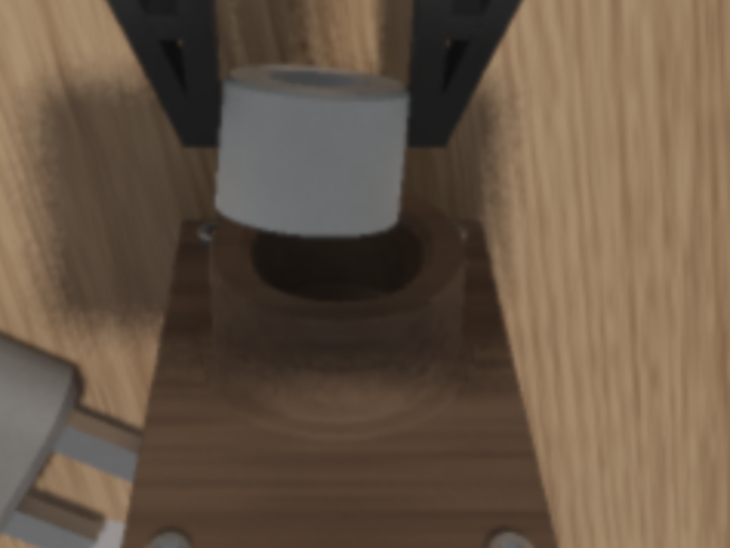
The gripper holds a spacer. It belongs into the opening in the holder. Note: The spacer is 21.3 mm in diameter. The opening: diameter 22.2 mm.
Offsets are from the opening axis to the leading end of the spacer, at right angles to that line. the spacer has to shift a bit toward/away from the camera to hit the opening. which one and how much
away, 7.8 mm
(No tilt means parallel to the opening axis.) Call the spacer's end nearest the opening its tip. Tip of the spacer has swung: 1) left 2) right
1
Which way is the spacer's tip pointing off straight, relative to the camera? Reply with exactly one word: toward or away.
toward
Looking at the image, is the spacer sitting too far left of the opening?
Yes
